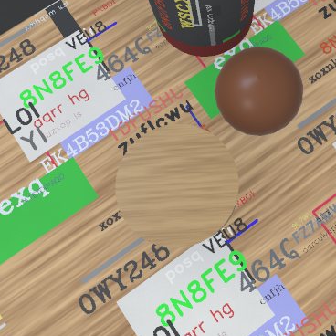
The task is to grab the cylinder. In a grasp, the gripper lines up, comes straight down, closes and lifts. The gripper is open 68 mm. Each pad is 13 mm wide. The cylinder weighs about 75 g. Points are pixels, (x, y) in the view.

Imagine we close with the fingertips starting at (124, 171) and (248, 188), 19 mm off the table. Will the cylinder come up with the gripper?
Yes.
